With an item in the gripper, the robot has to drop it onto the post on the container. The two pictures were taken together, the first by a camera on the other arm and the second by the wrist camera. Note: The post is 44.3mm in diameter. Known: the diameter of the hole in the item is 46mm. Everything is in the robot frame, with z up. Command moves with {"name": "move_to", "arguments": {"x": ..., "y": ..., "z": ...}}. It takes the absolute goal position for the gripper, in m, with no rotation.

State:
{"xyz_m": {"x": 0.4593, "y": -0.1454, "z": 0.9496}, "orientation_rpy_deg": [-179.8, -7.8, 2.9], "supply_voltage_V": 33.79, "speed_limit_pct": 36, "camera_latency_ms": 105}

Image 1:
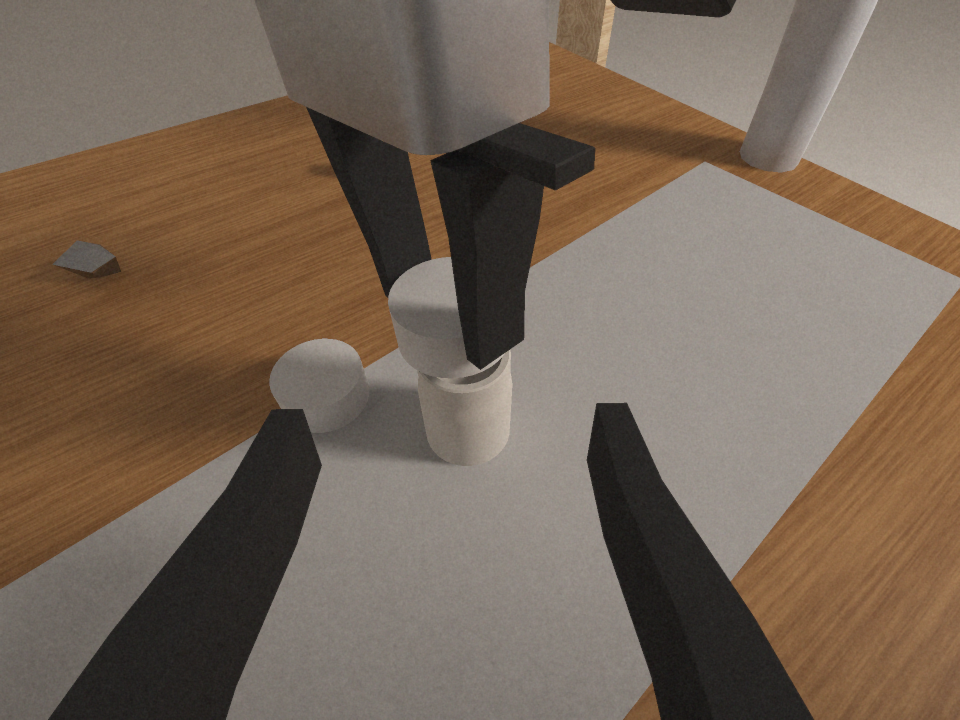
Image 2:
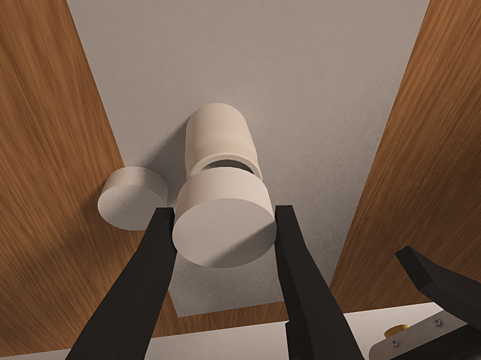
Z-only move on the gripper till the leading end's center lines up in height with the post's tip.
{"name": "move_to", "arguments": {"x": 0.4593, "y": -0.1454, "z": 0.9370}}
